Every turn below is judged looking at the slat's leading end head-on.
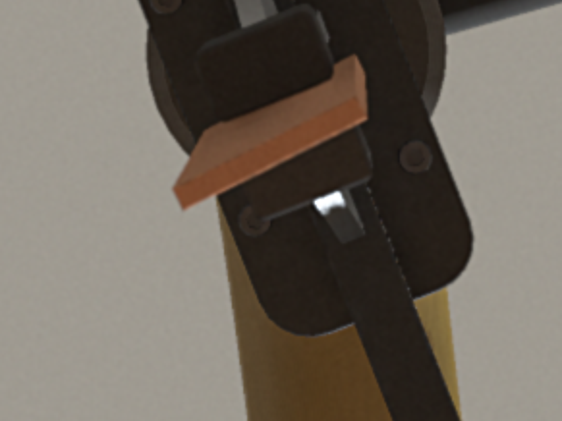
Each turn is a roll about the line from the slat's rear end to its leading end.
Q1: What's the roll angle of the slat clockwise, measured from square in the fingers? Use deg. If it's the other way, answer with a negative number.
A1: -5

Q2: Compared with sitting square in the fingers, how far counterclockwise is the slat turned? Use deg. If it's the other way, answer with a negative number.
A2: 5
